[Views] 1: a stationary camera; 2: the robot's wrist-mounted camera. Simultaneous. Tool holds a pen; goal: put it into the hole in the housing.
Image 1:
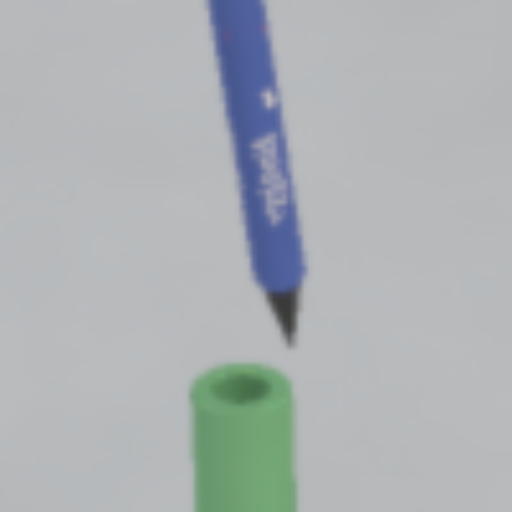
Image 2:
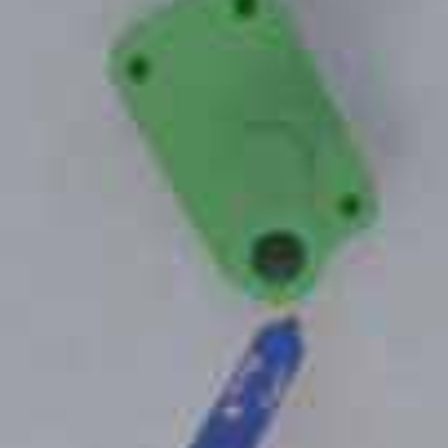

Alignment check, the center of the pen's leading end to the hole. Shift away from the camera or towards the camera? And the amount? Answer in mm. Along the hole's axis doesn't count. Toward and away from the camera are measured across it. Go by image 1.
0.3 mm towards
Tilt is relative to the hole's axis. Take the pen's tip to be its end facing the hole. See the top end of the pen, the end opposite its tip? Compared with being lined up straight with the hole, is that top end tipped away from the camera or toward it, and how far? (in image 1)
Toward the camera, 13 degrees.
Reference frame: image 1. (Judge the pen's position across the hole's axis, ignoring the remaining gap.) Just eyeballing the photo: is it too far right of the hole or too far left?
It's too far right.
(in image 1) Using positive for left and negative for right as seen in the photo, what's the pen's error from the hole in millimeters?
-7.4 mm
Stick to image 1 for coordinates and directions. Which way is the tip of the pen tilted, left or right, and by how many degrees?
Right, 6 degrees
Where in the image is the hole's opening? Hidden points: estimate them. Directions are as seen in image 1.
[241, 387]
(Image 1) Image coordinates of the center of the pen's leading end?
[291, 345]
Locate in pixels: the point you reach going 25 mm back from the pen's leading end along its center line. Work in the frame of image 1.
[270, 214]
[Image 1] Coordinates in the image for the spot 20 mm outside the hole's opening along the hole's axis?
[236, 265]
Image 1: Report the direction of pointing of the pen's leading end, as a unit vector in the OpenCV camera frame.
[0.14, 0.71, 0.69]
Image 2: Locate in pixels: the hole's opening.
[278, 258]
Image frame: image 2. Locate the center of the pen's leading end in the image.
[295, 316]
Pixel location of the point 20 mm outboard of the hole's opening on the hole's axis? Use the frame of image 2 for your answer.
[286, 304]
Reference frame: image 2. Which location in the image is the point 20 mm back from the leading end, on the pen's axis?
[270, 362]
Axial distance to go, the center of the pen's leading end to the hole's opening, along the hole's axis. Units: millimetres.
6.4 mm
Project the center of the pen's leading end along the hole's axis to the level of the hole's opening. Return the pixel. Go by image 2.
[293, 302]
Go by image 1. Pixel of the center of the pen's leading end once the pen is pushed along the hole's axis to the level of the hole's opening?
[292, 384]
